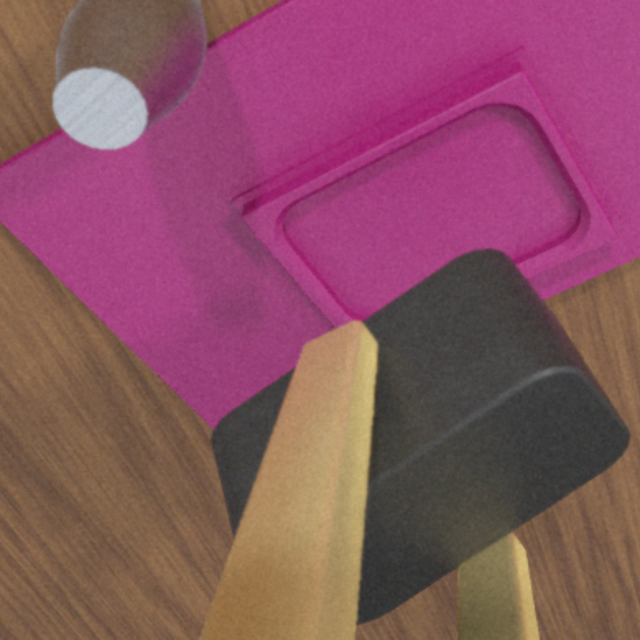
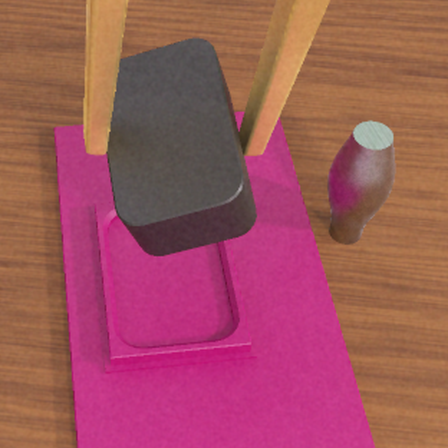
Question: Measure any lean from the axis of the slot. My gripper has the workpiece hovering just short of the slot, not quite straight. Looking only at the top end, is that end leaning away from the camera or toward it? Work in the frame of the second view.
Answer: Toward the camera.
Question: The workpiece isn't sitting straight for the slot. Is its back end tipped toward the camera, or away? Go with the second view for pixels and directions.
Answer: Toward
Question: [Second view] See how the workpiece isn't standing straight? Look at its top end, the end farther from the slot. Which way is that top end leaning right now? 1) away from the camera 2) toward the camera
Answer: 2
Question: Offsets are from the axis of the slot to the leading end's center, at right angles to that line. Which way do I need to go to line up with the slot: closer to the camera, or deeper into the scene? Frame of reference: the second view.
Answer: Closer to the camera.
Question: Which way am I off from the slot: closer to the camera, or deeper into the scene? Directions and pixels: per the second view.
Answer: Deeper into the scene.
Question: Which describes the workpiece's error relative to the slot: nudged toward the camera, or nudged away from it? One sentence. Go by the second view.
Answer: It's nudged away from the camera.
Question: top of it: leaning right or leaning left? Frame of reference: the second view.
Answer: left
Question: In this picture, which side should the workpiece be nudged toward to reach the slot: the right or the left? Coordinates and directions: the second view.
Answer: It should be nudged toward the left.
